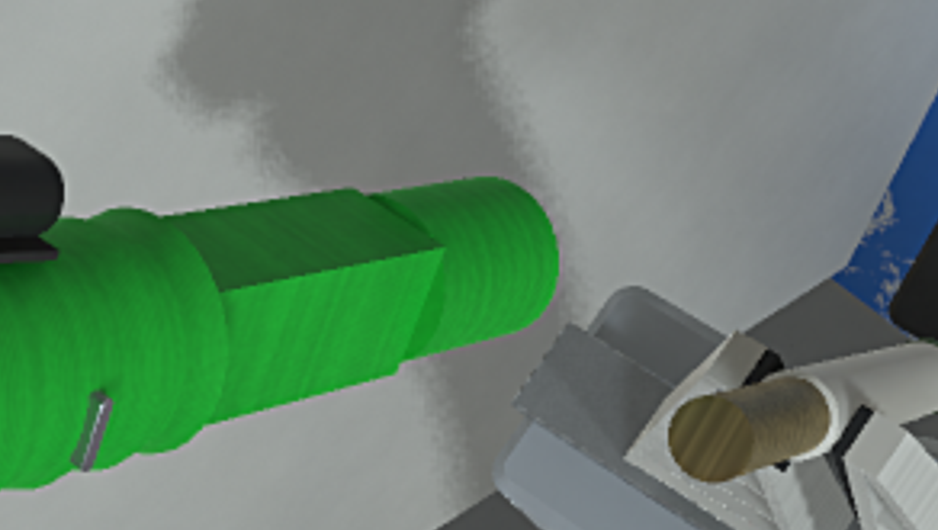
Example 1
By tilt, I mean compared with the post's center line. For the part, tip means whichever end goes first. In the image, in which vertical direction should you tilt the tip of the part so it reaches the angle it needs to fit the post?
Down
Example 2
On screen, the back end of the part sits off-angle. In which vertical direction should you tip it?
Up
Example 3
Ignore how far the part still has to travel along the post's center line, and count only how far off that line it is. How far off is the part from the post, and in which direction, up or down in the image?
20 mm up
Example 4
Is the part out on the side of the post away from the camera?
Yes
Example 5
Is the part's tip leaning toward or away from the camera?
It's leaning toward the camera.
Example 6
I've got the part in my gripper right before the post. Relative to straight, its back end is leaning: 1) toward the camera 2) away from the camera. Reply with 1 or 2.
2
